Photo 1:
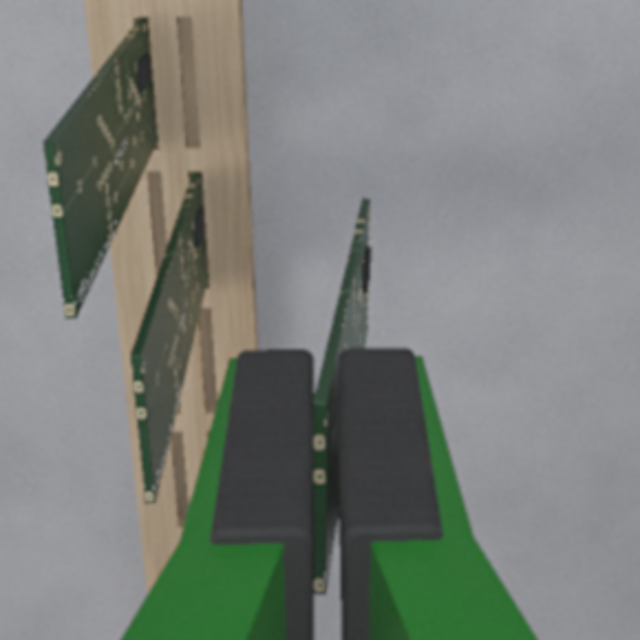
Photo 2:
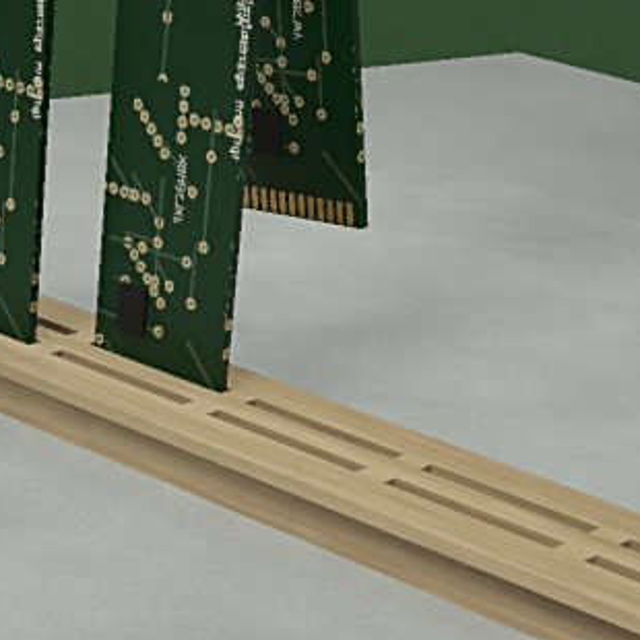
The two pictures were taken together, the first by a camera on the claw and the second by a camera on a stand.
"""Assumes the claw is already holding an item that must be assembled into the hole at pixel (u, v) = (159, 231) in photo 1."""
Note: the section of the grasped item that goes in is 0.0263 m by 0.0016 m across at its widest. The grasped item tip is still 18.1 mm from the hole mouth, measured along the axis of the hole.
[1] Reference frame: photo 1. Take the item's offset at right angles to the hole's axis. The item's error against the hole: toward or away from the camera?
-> Toward
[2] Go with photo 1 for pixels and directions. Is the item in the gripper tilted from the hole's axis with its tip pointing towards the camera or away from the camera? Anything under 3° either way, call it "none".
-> Away
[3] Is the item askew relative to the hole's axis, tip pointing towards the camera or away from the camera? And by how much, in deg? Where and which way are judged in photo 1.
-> Away, 4°
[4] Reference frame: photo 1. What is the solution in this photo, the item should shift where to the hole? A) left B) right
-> A
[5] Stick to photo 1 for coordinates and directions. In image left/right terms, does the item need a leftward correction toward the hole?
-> Yes
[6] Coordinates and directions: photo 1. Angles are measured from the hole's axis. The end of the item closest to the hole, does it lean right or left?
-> It leans right.
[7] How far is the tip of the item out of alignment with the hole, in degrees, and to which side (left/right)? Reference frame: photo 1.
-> 8 degrees, right
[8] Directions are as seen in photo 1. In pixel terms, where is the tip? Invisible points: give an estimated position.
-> (365, 262)
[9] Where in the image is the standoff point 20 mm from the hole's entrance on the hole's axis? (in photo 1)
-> (140, 282)
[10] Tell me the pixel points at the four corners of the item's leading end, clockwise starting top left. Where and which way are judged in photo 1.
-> (362, 197), (370, 197), (368, 326), (360, 325)
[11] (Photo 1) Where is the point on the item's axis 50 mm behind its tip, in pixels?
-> (335, 417)
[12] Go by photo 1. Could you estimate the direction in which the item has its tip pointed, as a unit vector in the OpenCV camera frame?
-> [0.09, -0.23, 0.97]
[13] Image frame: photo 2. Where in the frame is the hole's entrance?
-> (120, 376)
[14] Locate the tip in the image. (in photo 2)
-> (301, 217)
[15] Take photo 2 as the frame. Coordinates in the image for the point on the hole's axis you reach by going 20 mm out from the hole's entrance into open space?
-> (130, 248)
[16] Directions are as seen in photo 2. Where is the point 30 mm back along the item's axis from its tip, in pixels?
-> (290, 31)
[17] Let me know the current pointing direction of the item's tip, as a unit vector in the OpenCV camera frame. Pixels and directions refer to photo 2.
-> [0.07, 0.91, 0.40]
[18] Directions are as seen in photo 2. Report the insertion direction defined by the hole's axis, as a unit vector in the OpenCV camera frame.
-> [-0.08, 0.92, 0.37]
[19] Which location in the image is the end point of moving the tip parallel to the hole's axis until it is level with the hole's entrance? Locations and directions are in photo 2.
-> (290, 324)
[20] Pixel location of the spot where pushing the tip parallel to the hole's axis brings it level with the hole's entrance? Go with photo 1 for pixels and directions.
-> (361, 218)
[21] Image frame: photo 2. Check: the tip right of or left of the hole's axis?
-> Right
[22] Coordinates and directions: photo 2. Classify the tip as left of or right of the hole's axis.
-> Right
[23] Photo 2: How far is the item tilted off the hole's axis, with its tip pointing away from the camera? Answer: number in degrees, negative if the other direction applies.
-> 2
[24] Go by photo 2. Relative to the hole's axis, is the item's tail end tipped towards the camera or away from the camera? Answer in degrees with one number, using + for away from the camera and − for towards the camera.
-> -2
